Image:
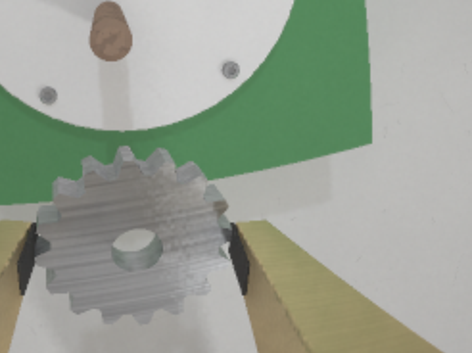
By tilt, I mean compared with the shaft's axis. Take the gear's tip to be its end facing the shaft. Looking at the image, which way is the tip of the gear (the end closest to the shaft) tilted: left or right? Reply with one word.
left
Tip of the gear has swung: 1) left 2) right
1
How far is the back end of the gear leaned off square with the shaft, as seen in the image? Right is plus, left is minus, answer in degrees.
5°
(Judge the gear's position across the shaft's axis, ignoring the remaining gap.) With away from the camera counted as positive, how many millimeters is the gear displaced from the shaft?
41 mm
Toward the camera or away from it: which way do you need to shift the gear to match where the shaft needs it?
Toward
